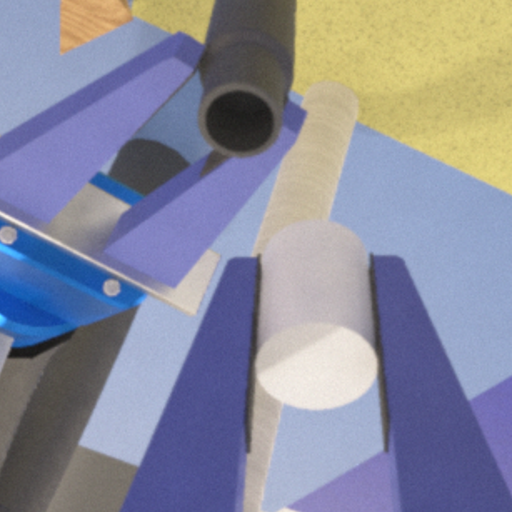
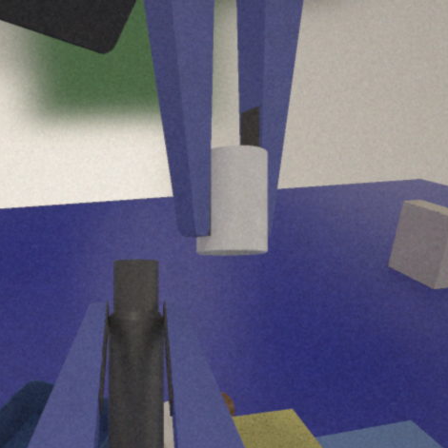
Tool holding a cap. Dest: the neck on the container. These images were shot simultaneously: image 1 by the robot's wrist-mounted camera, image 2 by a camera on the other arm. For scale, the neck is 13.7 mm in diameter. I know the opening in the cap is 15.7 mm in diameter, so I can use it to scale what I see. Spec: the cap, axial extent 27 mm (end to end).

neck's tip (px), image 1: [239, 122]
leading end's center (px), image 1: [315, 260]
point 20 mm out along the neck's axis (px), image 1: [230, 190]
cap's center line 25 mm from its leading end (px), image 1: [316, 360]
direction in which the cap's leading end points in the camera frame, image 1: [0.02, -0.60, 0.80]
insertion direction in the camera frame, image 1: [0.02, -0.60, 0.80]
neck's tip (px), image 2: [136, 260]
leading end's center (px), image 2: [231, 253]
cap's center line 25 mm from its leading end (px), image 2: [231, 161]
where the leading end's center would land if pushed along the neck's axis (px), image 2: [231, 257]
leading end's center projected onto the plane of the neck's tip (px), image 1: [315, 256]
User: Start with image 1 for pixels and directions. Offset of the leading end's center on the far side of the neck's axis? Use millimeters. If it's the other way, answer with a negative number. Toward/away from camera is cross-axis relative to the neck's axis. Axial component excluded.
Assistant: 26.5
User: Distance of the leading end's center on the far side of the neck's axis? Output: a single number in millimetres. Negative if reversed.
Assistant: 26.5
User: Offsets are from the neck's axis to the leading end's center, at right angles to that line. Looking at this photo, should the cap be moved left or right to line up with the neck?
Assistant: It should be moved left.
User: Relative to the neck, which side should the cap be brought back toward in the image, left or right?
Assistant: Left
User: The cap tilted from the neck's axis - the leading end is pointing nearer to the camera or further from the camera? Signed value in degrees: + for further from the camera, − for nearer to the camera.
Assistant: 0
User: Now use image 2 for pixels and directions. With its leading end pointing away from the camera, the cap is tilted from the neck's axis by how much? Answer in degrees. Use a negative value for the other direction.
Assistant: 0
